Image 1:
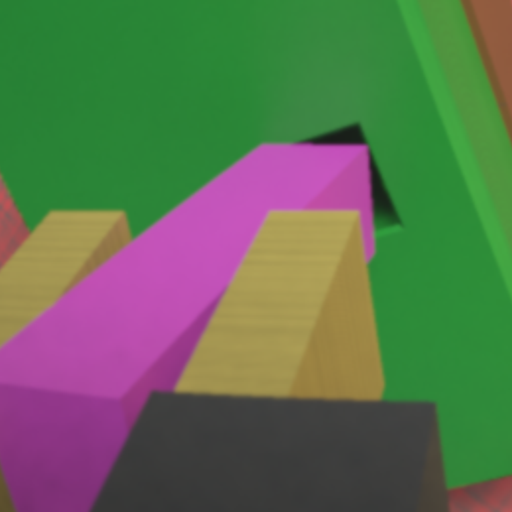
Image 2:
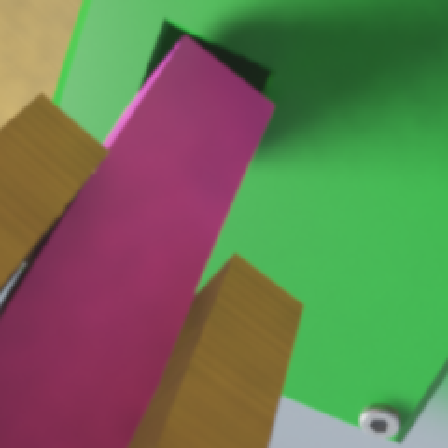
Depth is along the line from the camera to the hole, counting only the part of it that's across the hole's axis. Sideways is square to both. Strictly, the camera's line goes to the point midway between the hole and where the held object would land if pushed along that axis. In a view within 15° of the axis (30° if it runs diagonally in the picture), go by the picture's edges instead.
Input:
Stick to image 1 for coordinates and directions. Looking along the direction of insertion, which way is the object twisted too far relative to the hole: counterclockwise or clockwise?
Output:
clockwise

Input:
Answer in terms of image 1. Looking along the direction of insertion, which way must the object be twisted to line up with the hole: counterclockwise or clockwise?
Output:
counterclockwise

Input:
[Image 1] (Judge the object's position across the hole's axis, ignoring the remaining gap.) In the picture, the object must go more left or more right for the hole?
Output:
More right

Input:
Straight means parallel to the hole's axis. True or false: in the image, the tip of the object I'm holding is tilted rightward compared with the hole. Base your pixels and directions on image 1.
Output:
True

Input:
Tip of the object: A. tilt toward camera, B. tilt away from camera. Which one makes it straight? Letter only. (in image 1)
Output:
A
